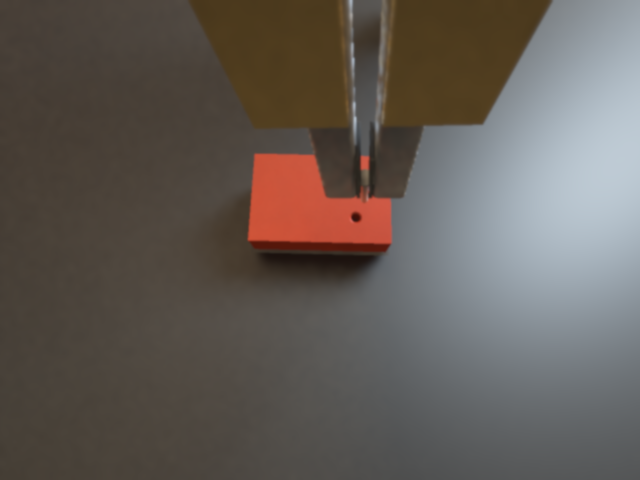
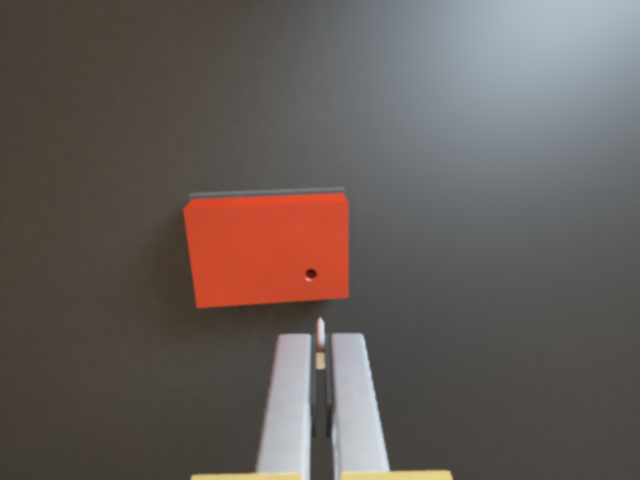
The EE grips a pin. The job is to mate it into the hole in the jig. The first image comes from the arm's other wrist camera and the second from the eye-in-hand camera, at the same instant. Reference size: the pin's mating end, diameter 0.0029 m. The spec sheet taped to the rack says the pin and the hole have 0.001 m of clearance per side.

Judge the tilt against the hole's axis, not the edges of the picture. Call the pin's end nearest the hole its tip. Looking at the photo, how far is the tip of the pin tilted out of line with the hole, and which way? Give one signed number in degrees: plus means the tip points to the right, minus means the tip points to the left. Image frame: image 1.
5°

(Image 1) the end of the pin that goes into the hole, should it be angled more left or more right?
left

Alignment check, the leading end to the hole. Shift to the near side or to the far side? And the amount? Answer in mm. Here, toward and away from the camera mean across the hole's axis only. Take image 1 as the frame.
4.0 mm to the far side

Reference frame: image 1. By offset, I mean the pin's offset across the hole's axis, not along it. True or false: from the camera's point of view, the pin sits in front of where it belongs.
True
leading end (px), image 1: (364, 203)
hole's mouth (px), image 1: (355, 217)
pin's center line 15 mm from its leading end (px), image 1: (364, 189)
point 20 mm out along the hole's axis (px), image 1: (359, 203)
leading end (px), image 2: (320, 317)
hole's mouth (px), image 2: (310, 274)
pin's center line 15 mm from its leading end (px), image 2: (320, 339)
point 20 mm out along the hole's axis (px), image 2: (314, 293)
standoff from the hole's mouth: 32.5 mm
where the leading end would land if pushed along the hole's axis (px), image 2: (313, 283)
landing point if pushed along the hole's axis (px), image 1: (357, 225)
